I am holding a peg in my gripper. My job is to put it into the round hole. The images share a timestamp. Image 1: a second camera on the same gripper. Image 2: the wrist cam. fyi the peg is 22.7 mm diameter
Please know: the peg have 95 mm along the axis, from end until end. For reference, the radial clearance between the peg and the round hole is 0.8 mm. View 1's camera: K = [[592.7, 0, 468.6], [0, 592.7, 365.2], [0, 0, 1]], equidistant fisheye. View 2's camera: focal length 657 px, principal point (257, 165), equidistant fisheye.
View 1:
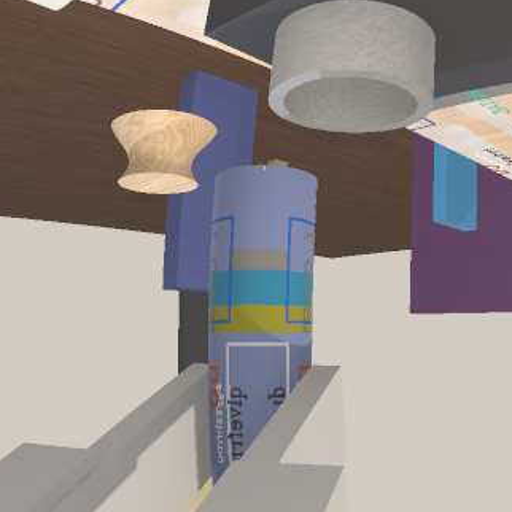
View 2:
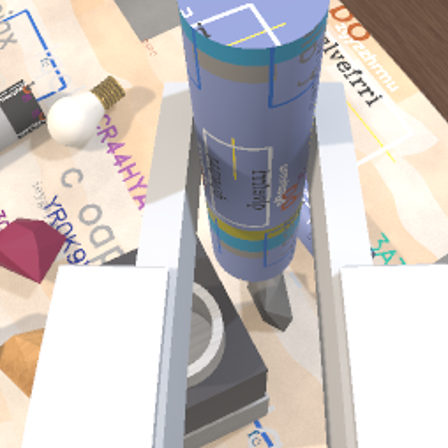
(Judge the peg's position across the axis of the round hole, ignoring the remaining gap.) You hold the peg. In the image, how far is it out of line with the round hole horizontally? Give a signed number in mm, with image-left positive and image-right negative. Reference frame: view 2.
-27.2 mm
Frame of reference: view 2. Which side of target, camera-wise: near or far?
Far.
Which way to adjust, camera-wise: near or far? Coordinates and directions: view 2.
Near.
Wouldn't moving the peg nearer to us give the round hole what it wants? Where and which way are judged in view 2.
Yes
